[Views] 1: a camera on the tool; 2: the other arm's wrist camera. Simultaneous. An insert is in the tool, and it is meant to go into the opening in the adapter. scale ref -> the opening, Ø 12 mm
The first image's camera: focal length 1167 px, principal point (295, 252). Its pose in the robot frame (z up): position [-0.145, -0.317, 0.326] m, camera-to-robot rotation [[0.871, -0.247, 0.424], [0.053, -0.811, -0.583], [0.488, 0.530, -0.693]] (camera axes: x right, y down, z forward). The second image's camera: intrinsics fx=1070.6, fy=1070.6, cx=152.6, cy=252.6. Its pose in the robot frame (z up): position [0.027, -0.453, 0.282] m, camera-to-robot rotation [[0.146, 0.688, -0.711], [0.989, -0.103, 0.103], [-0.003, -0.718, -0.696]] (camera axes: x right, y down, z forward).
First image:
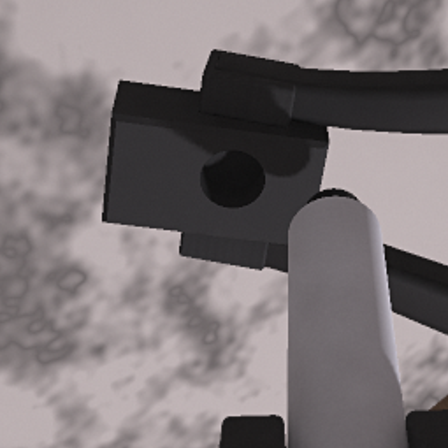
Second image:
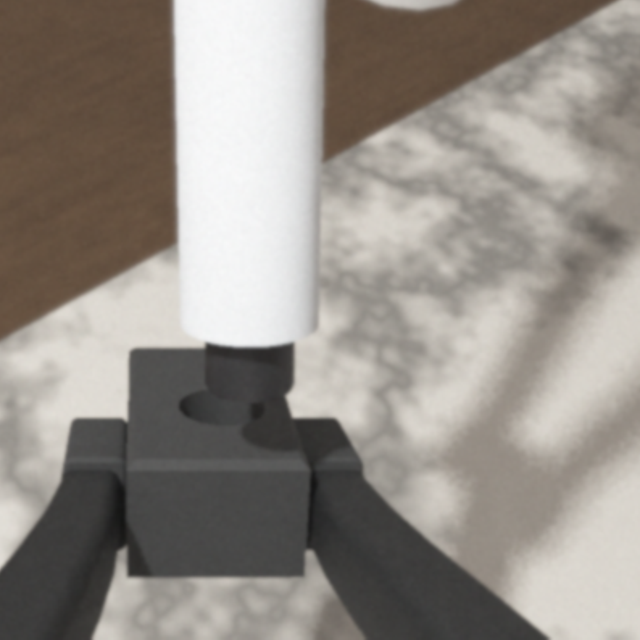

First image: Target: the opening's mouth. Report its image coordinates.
(232, 179)

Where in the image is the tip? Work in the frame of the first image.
(333, 212)

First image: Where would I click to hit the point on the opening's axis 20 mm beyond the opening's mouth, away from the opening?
(231, 234)

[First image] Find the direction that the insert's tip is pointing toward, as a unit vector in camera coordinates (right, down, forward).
[0.00, -0.54, 0.84]

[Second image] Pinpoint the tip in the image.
(249, 386)

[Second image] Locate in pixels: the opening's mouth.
(222, 406)

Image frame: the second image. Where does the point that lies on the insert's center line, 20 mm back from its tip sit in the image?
(249, 221)

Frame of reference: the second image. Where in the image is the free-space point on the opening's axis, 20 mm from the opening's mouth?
(226, 266)

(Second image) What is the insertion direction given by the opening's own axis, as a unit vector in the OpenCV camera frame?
[-0.01, 0.96, 0.28]

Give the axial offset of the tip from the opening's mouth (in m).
0.0107

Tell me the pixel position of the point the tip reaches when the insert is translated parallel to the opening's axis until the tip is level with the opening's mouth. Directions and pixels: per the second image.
(246, 468)

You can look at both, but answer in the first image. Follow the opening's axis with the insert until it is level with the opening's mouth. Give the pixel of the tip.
(329, 184)

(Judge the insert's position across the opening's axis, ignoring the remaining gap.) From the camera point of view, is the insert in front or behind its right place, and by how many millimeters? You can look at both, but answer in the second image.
In front, 17.5 mm

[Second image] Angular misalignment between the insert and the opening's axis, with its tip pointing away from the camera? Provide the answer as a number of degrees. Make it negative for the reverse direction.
-1.4

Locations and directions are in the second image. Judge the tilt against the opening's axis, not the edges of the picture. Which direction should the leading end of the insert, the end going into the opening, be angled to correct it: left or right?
left

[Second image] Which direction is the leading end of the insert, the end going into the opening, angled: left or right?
right
